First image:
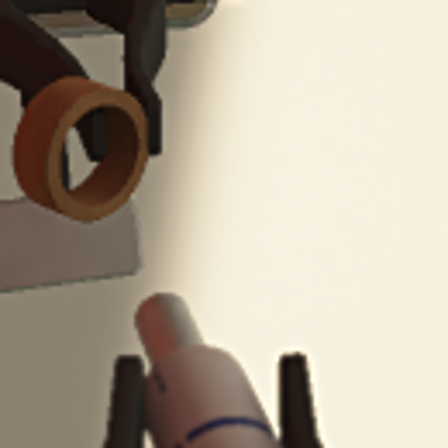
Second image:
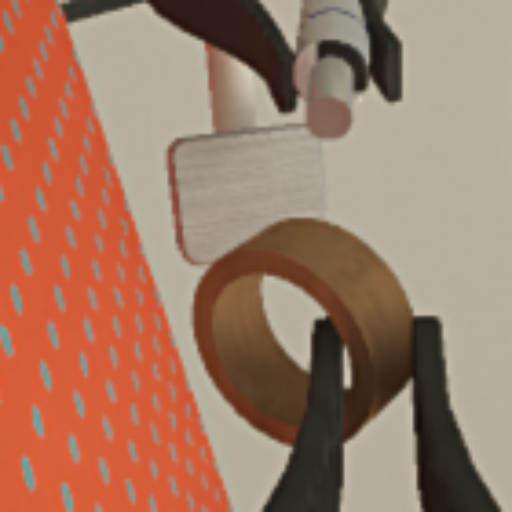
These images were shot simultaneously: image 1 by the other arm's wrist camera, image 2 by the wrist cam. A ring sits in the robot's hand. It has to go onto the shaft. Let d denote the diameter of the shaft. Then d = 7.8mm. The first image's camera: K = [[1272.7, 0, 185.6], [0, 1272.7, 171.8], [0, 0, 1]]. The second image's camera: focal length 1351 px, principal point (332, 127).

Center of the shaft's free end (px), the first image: (162, 317)
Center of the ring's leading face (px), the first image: (100, 155)
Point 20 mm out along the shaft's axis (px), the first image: (136, 254)
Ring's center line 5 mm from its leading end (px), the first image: (82, 149)
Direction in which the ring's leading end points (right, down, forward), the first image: [0.70, 0.25, -0.66]
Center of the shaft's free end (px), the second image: (328, 118)
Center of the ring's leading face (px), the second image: (327, 314)
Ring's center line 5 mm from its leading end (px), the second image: (303, 332)
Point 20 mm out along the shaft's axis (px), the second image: (325, 169)
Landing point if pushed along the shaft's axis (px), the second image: (336, 113)
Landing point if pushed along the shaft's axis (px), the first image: (171, 322)

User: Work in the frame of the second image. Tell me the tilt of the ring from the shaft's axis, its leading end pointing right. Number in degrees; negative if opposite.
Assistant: 32

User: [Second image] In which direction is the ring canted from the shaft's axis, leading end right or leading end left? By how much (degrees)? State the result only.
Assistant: Right, 32 degrees

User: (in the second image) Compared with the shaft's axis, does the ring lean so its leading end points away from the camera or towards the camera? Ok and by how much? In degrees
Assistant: Towards, 2 degrees

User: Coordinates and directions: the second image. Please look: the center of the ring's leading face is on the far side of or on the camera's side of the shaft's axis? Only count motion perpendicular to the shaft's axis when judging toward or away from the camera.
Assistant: Camera's side

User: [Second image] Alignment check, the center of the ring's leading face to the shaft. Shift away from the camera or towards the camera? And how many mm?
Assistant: Away, 1.0 mm

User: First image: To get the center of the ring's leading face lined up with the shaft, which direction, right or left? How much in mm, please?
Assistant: Left, 0.9 mm

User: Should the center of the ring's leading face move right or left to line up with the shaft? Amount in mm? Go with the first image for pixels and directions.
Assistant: Left, 0.9 mm
